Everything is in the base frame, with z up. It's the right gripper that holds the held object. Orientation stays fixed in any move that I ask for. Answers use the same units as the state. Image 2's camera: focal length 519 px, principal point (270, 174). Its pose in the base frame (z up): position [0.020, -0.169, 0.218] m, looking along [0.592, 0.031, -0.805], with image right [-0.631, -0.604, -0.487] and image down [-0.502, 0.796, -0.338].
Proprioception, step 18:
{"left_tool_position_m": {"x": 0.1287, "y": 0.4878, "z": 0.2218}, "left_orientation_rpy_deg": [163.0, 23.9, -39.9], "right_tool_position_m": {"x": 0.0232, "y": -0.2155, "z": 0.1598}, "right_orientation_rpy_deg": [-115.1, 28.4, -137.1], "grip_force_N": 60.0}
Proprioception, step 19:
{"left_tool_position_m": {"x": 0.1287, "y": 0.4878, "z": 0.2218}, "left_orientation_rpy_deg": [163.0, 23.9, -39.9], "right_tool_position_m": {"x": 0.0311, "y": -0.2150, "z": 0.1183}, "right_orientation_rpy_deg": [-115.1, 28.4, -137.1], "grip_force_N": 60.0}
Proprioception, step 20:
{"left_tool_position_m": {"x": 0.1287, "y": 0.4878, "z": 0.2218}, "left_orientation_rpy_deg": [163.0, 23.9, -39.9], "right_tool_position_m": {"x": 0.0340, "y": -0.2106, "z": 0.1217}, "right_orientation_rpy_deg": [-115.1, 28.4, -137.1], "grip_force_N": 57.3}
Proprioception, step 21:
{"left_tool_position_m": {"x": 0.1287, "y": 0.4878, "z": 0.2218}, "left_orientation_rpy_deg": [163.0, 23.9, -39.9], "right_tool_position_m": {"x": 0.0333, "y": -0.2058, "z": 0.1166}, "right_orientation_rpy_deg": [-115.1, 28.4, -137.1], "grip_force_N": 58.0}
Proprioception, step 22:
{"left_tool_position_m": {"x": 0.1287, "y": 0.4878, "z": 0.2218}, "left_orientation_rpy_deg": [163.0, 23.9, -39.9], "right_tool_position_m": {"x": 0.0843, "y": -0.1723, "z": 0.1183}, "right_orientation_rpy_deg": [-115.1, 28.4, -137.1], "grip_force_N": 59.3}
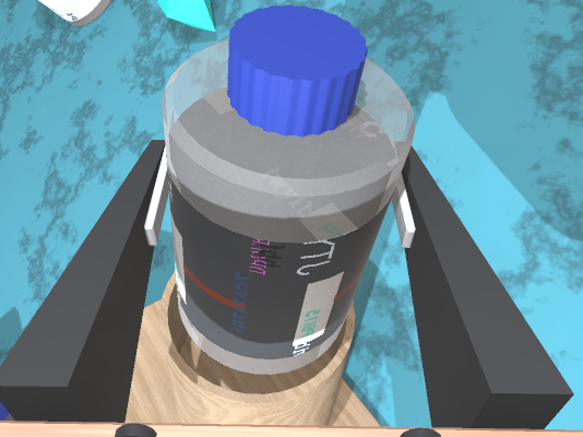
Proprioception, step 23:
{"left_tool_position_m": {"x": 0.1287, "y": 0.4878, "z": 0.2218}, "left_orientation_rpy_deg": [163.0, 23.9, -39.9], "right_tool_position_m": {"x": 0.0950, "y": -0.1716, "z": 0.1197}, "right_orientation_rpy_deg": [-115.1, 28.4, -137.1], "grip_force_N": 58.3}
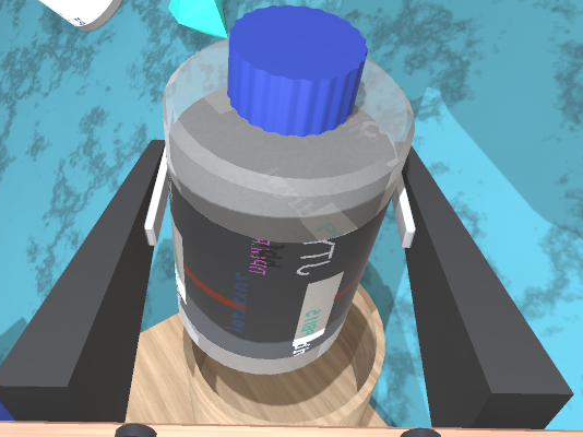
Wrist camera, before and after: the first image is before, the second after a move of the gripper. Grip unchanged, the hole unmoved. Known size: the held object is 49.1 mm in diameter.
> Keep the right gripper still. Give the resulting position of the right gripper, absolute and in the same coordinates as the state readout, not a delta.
{"x": 0.0950, "y": -0.1716, "z": 0.1197}
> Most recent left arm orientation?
[163.0, 23.9, -39.9]
